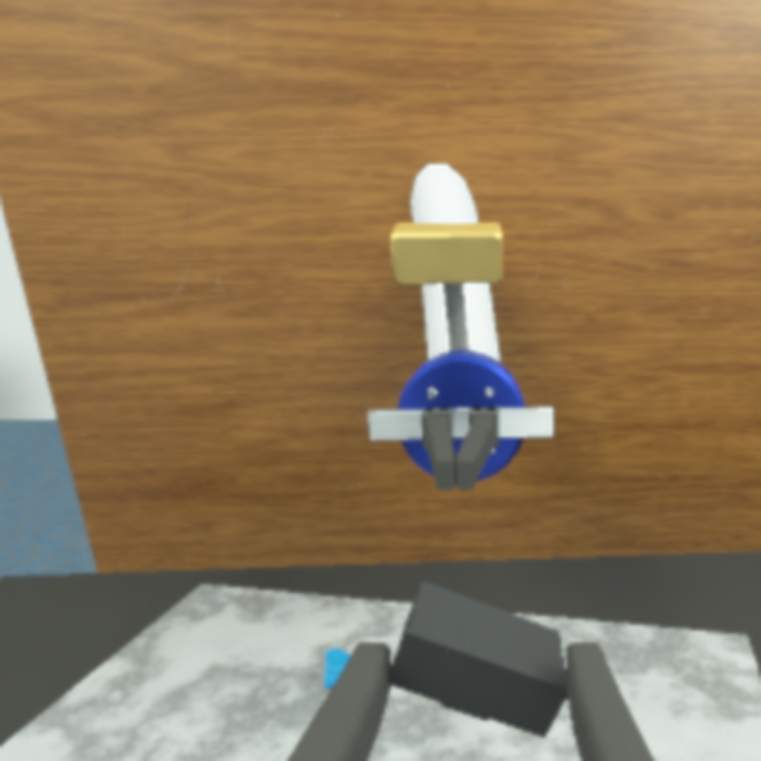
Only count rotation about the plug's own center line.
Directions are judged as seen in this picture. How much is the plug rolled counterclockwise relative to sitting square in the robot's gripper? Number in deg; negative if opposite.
-23
